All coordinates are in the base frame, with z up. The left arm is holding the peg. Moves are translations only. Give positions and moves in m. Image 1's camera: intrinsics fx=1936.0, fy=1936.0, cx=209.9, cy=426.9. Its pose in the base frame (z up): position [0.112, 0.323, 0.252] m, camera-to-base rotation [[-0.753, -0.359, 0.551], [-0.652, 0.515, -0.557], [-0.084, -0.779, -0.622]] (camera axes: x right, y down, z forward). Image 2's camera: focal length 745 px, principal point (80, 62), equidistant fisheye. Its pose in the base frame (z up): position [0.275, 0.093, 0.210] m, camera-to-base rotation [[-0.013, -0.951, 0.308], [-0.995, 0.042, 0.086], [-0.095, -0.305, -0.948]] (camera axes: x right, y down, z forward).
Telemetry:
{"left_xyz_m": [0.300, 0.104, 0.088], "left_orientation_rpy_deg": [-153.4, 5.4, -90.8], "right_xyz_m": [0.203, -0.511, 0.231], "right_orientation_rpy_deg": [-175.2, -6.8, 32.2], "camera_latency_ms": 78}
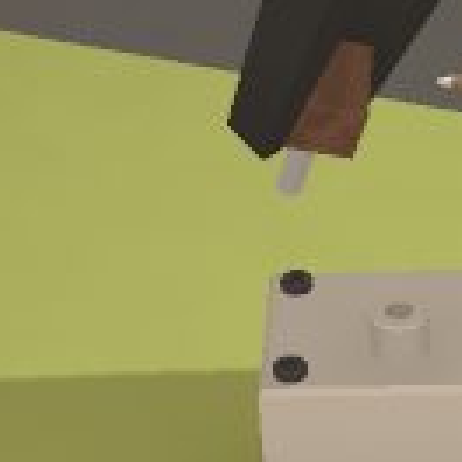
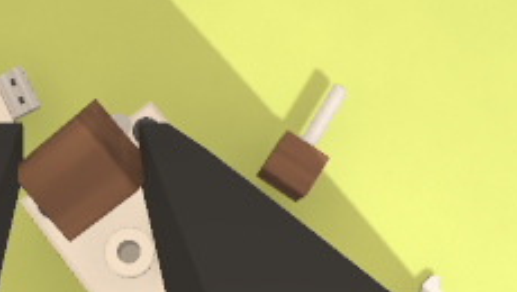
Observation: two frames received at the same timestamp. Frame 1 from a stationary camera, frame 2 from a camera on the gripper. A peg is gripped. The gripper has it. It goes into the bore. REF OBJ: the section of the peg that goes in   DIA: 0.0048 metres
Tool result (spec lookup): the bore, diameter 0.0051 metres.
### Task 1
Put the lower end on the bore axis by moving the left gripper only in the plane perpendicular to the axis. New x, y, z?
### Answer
[0.277, 0.103, 0.088]
